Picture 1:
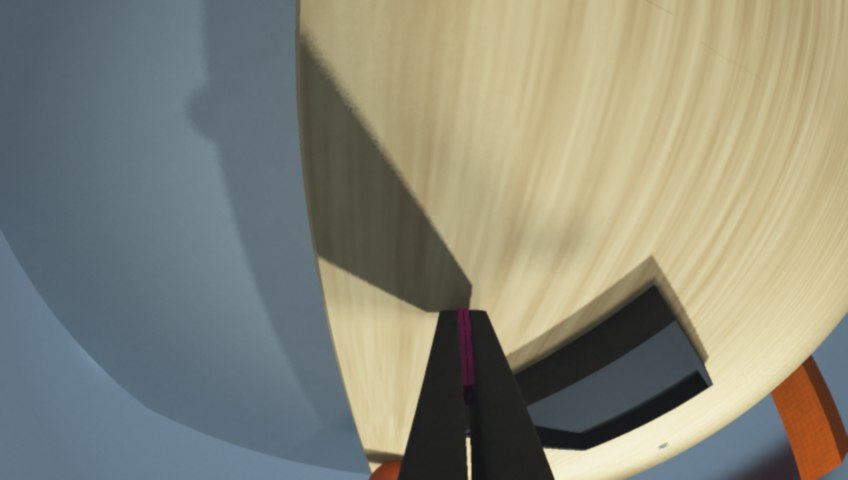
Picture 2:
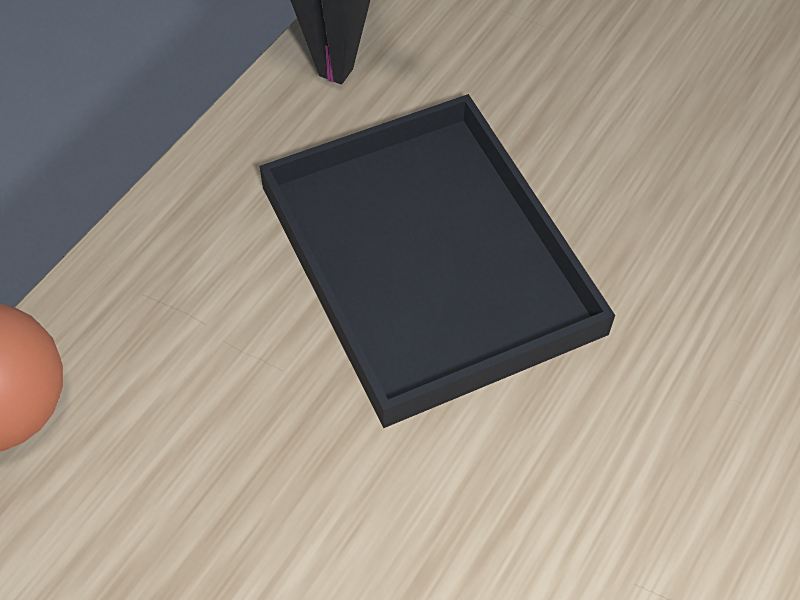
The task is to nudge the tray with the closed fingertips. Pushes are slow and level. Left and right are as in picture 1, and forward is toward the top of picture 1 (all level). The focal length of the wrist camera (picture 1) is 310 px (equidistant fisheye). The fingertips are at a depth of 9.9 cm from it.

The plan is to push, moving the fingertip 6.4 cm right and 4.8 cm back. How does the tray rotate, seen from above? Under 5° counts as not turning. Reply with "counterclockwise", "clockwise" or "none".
none

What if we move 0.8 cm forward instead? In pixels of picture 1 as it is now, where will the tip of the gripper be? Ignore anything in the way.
(463, 304)

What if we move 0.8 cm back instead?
(459, 334)
